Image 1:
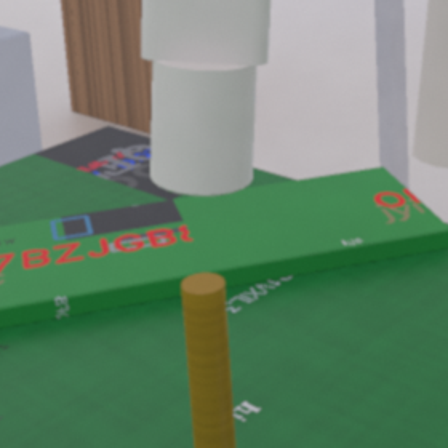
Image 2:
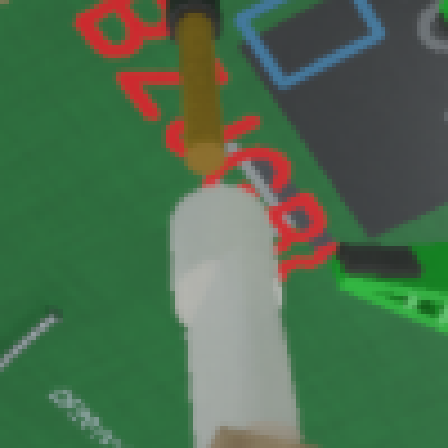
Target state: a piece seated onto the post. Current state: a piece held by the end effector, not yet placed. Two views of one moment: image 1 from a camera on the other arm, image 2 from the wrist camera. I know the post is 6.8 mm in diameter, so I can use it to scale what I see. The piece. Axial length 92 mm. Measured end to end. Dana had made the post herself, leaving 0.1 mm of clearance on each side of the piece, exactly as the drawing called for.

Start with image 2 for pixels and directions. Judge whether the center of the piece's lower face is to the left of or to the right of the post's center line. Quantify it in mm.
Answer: 1.2 mm right
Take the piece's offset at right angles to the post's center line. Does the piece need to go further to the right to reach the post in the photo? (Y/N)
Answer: N
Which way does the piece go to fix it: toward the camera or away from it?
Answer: Away from the camera, 0.7 mm.
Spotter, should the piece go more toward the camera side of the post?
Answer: No
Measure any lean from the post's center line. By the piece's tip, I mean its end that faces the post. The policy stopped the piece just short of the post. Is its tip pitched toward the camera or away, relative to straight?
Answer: Its tip is pitched away from the camera.
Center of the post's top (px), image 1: (202, 283)
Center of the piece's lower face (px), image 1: (201, 177)
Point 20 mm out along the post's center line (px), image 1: (193, 163)
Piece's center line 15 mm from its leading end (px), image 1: (204, 82)
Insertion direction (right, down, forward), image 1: [0.06, 0.98, 0.21]
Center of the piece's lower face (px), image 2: (219, 225)
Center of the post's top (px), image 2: (205, 158)
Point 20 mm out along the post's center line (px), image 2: (213, 237)
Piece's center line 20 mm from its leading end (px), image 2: (229, 305)
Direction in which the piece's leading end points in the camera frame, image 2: [-0.10, -0.45, 0.89]
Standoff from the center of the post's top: 18.0 mm
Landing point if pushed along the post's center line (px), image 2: (212, 154)
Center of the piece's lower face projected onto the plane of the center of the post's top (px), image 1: (209, 285)
